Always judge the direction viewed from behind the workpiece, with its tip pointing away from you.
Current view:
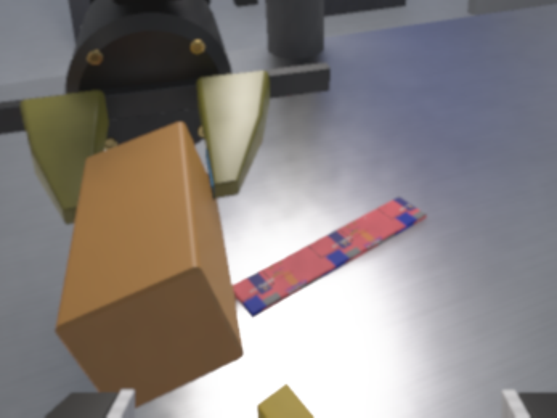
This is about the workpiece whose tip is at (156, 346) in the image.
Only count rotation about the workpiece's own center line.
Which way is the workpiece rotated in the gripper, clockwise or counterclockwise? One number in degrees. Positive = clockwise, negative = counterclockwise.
16
